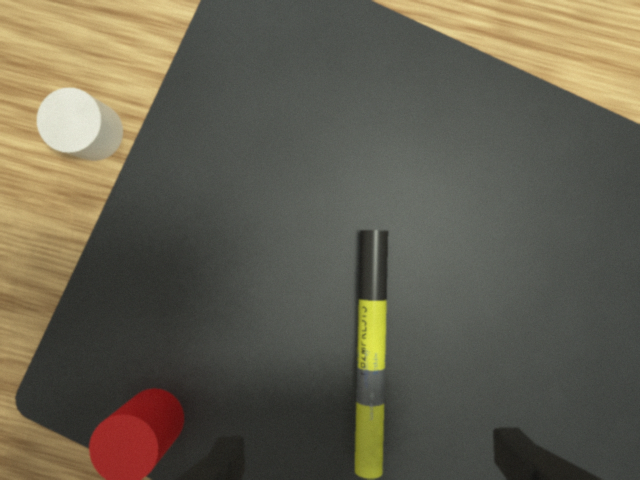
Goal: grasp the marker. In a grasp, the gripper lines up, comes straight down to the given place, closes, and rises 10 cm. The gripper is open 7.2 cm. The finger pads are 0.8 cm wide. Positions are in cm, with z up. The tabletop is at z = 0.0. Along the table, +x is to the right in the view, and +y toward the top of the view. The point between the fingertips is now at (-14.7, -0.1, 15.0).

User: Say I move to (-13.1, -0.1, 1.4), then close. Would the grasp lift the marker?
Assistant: No.

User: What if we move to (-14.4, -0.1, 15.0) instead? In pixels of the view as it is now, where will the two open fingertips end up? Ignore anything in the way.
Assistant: (254, 453) and (502, 445)

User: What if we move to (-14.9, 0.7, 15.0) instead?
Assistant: (238, 427) and (486, 419)

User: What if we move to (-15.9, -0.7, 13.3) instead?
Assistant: (218, 450) and (439, 443)

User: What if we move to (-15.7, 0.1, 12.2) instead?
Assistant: (229, 414) and (435, 407)

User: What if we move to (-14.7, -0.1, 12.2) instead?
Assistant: (259, 419) and (467, 412)

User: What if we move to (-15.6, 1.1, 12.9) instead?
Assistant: (230, 392) and (445, 384)

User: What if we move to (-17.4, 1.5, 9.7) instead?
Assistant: (201, 355) and (380, 349)

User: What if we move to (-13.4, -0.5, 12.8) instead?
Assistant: (295, 437) and (511, 431)
